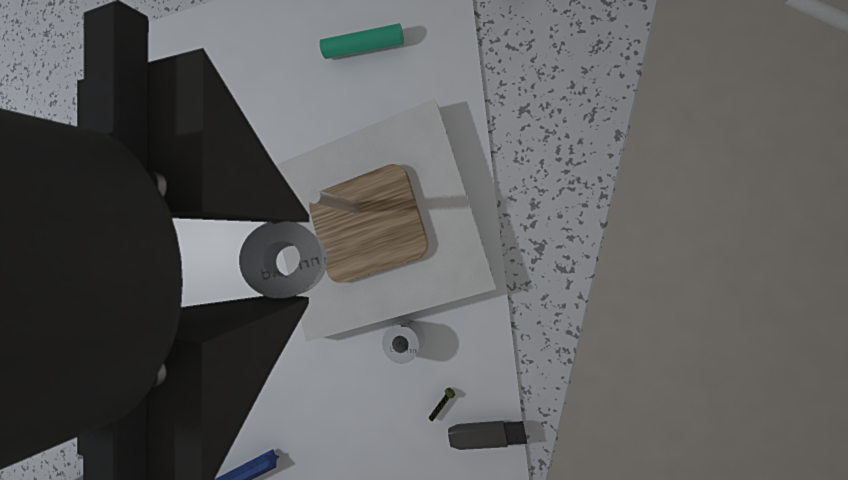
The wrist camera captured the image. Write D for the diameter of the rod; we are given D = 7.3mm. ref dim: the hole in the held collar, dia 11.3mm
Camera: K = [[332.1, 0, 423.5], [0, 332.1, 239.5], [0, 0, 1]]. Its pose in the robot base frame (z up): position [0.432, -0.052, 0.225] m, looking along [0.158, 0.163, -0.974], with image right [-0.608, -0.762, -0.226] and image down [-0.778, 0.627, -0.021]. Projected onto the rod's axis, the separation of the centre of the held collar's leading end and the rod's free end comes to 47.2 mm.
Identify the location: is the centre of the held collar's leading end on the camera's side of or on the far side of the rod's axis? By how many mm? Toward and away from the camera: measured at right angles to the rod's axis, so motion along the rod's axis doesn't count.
Camera's side, 23.9 mm
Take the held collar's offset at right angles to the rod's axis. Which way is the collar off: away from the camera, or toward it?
toward
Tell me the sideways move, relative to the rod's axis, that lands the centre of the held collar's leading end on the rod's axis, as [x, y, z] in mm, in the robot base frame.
[37.4, -4.1, 0.0]
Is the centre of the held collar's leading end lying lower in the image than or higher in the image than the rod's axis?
Lower
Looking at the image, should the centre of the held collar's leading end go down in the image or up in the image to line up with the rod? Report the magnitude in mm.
Up, 29.1 mm
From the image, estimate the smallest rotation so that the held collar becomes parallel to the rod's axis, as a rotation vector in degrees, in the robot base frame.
[-22, 11, 0]
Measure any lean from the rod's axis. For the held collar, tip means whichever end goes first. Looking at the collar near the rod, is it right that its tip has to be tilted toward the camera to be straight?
Yes
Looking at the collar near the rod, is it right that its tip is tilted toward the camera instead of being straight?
No
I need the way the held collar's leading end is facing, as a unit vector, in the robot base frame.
[0.18, 0.37, -0.91]
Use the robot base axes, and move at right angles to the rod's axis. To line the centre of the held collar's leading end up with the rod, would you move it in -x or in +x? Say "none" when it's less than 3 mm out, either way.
+x
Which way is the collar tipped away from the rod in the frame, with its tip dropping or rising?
dropping
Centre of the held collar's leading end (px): (292, 261)
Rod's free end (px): (314, 196)
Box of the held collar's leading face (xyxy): [256, 228, 327, 295]
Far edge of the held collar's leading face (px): (257, 255)
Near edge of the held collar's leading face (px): (326, 266)
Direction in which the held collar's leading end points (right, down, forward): [-0.18, 0.11, 0.98]
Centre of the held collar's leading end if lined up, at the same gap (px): (247, 178)
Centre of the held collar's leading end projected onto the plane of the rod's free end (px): (349, 257)
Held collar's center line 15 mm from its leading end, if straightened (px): (264, 263)
